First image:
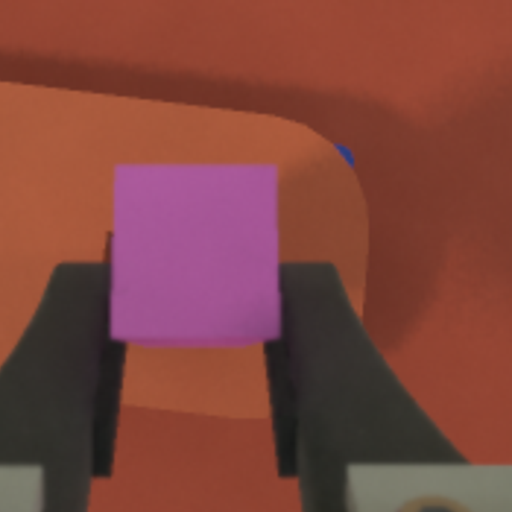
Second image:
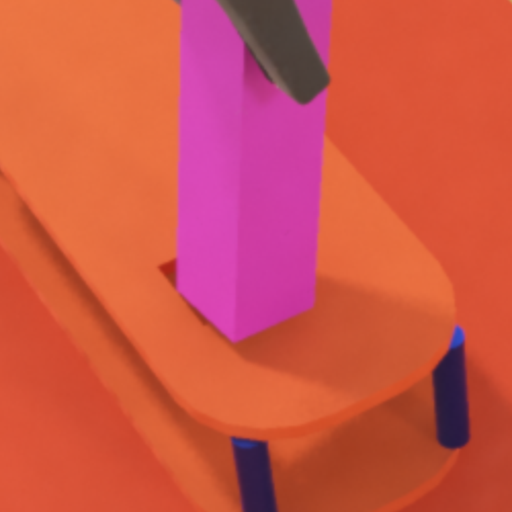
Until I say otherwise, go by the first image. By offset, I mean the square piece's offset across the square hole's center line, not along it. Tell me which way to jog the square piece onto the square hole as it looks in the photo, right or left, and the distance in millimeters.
Left, 6.8 millimeters
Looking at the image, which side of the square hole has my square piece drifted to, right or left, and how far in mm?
Right, 6.8 mm
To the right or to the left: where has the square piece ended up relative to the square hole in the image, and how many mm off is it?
To the right, 6.8 mm
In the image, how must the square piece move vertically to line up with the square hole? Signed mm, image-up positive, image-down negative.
+1.0 mm
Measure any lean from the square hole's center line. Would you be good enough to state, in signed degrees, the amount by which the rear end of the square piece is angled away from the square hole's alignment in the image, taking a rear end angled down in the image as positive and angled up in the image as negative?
-10°
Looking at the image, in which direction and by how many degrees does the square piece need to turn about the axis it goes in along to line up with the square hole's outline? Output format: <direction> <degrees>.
clockwise 7
